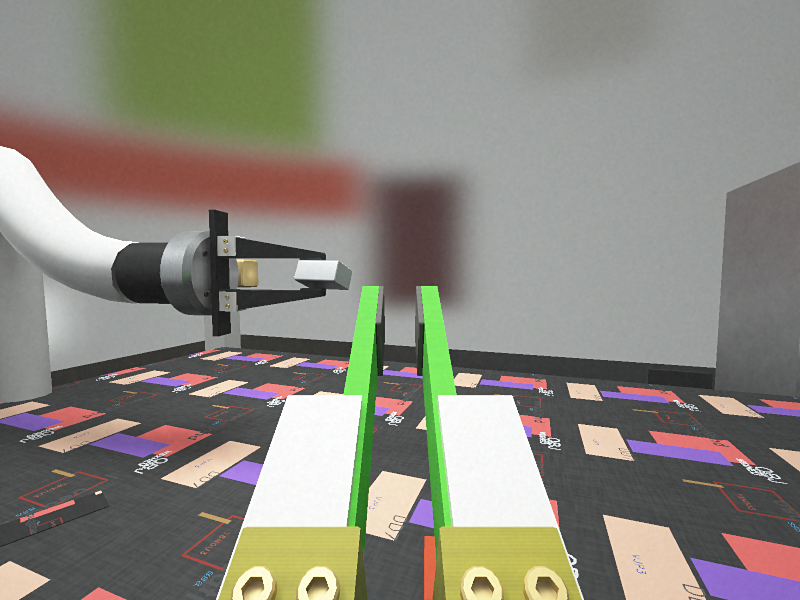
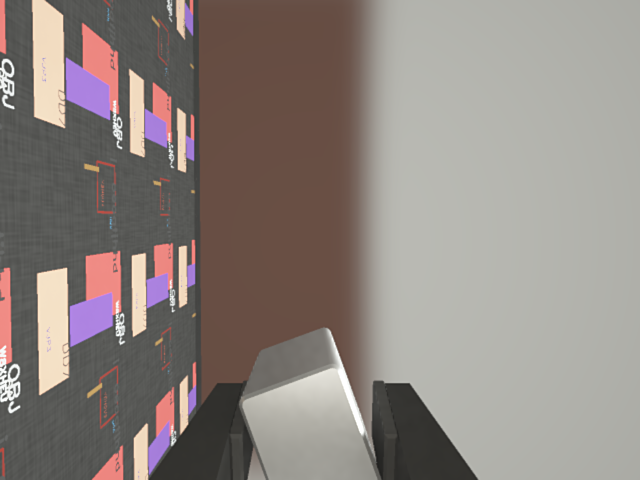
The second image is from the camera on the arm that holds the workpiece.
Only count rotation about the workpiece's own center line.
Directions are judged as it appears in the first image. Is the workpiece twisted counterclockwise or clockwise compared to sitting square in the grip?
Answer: Clockwise
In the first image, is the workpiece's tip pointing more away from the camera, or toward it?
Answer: Toward
